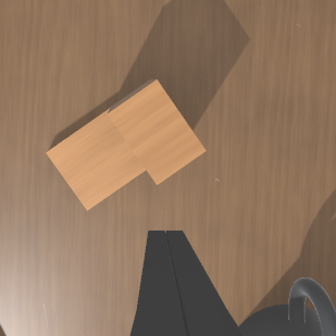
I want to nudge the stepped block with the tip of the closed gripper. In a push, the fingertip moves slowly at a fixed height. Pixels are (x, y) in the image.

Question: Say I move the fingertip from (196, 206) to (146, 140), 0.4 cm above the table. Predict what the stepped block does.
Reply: It slides along with almost no turn.
